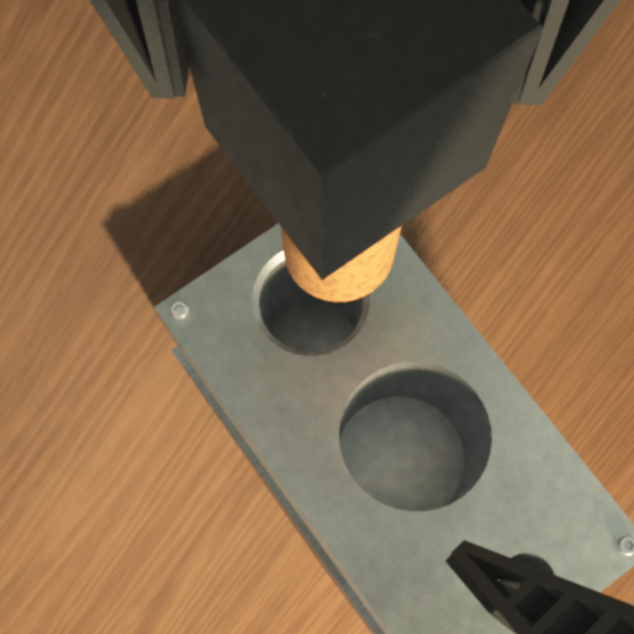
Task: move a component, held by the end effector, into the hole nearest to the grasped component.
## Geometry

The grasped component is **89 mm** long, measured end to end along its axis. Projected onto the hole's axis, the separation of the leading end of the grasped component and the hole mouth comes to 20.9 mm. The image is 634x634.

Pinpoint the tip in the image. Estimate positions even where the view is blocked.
[338, 251]
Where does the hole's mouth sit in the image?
[311, 299]
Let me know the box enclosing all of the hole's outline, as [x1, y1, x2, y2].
[258, 250, 363, 349]
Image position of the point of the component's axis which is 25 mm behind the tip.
[341, 207]
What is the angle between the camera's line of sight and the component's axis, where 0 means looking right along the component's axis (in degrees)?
24
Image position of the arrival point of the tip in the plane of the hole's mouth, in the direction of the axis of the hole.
[336, 282]
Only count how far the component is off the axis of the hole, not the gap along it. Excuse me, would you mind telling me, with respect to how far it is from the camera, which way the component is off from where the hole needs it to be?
Too far from the camera
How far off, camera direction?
5.2 mm too far from the camera.
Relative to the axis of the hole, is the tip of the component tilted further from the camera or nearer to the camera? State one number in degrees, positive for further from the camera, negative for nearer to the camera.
1
